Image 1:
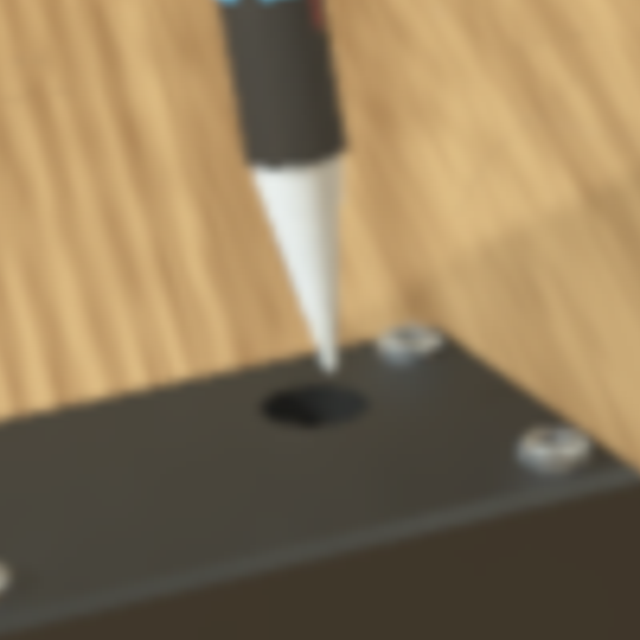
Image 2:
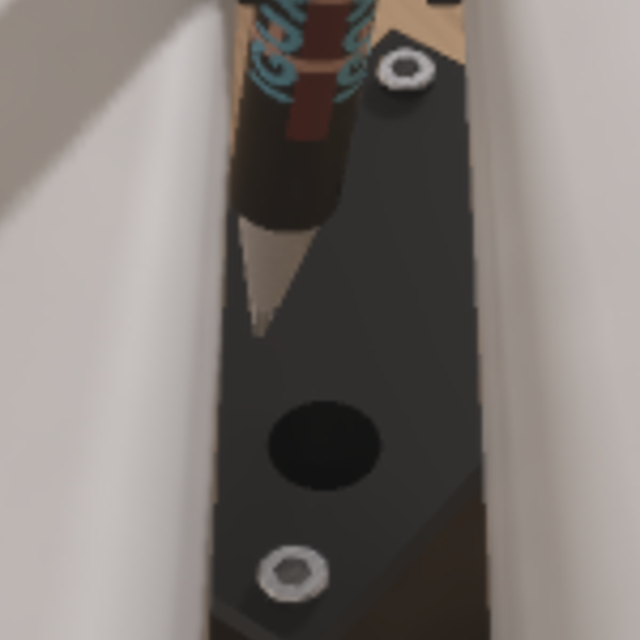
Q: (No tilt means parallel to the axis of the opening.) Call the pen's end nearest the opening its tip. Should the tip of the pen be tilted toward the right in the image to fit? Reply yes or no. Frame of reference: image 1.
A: no

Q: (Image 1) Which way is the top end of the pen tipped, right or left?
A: It's tipped left.

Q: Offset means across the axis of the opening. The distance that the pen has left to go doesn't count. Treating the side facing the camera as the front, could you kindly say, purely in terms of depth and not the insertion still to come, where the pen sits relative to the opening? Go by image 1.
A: In front of it

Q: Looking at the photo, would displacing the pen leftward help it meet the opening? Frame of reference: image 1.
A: Yes

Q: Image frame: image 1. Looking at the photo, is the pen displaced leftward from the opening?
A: No

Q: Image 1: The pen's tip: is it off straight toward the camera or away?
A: Toward, by 4°.

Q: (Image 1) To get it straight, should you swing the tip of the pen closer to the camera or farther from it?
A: farther

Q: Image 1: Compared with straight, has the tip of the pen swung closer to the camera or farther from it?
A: closer
